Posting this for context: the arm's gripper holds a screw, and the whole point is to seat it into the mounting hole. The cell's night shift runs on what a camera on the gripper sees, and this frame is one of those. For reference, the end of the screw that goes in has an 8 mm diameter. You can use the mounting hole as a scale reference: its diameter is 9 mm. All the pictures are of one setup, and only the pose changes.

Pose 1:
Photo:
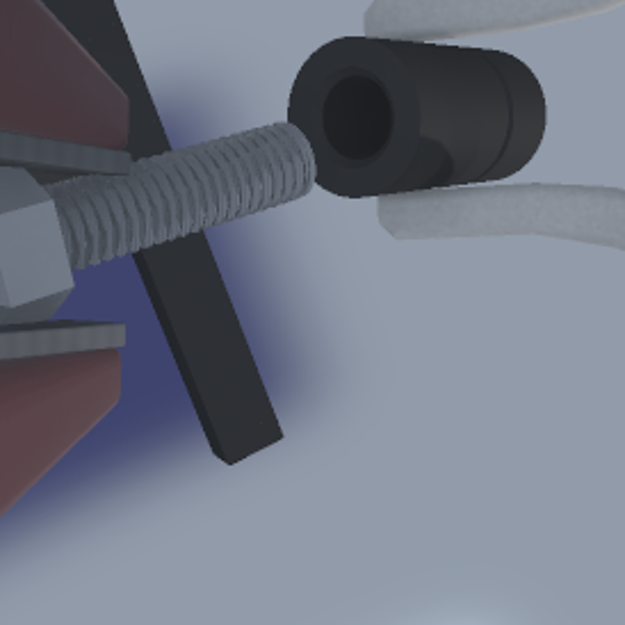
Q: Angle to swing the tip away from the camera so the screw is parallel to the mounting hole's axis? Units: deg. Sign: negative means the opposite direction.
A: 17
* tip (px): (292, 159)

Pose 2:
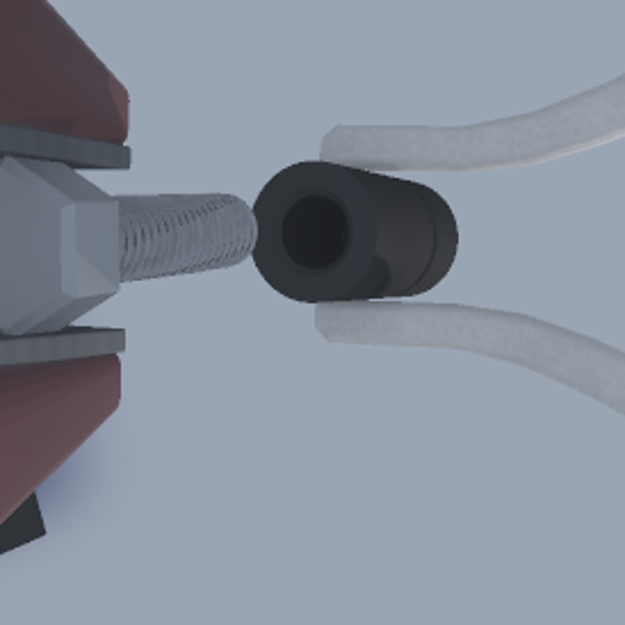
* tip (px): (226, 230)

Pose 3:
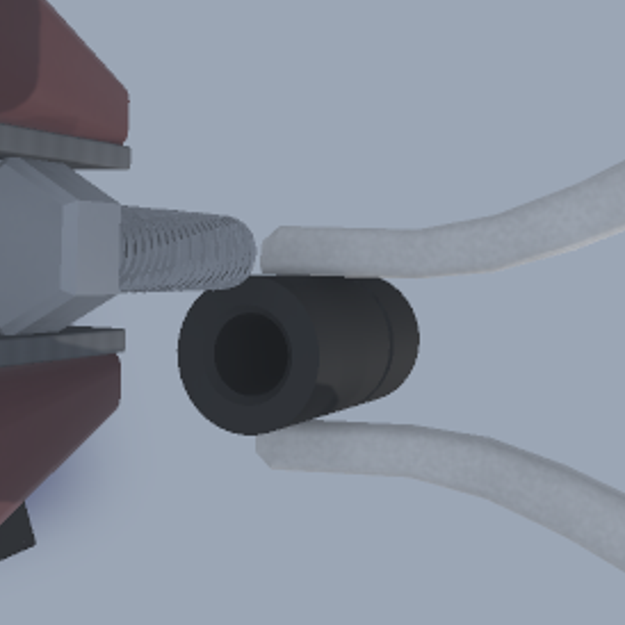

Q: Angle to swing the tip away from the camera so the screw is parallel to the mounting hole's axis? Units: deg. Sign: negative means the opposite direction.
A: 0
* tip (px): (225, 252)

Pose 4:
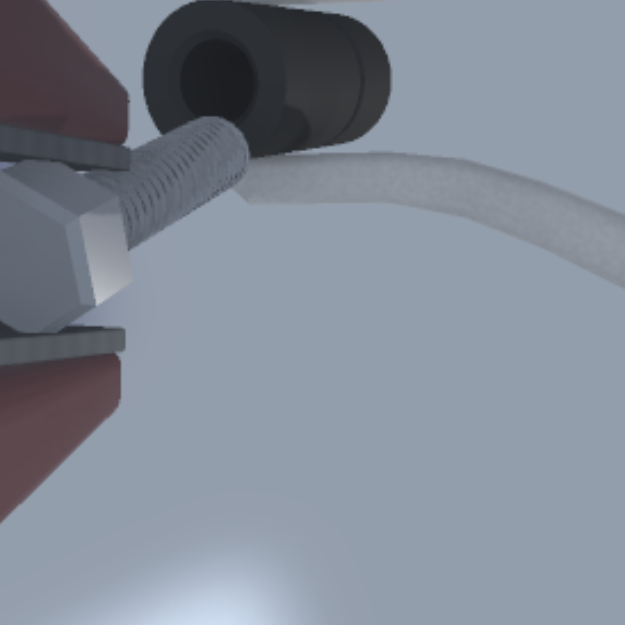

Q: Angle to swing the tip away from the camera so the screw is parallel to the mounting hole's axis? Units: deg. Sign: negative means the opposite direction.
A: 0
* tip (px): (217, 151)

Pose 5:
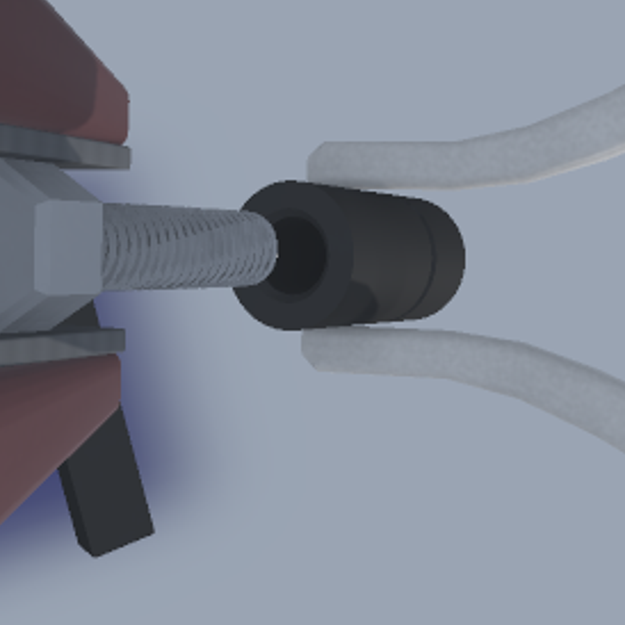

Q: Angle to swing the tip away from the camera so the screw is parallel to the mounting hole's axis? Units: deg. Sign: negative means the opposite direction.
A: 2
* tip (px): (248, 248)

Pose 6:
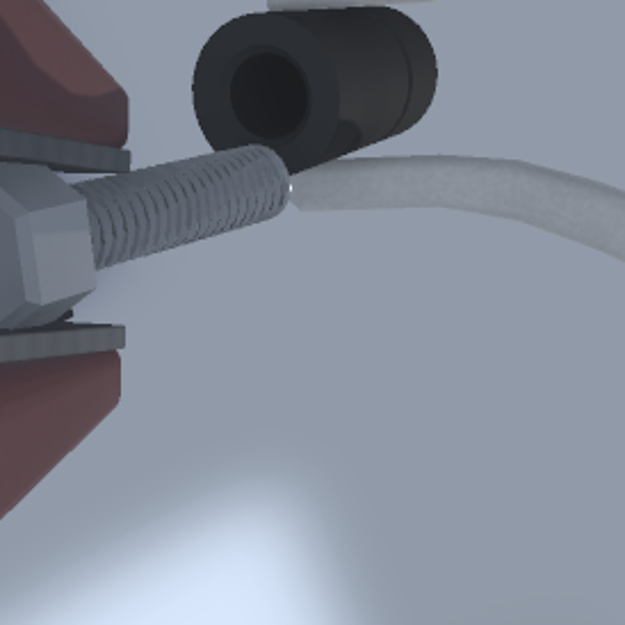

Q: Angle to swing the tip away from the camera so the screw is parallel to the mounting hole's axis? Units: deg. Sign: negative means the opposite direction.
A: 13
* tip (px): (262, 181)

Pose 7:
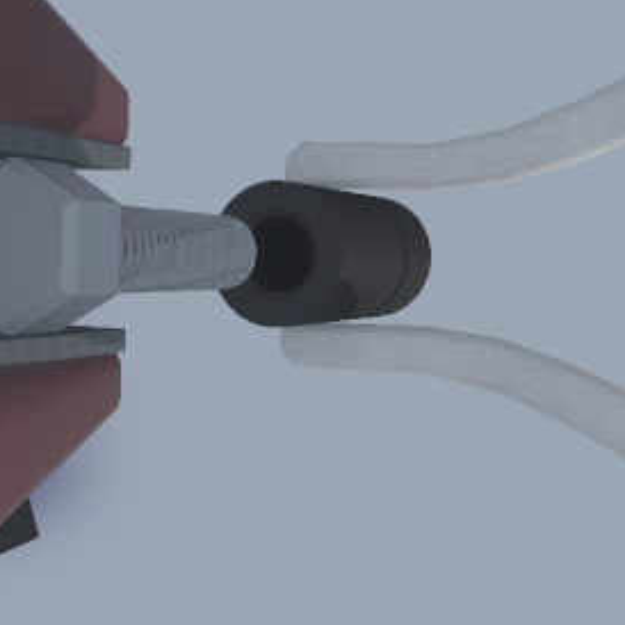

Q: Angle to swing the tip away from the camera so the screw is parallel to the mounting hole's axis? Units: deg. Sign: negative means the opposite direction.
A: 0
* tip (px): (225, 252)

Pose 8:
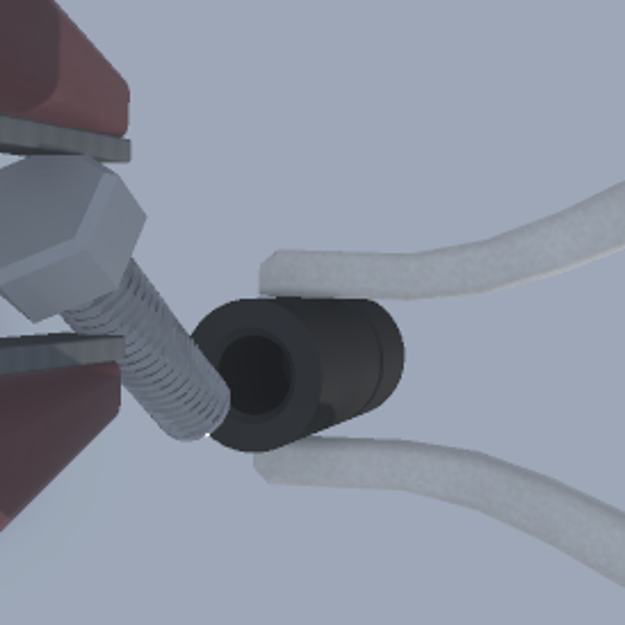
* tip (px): (195, 408)
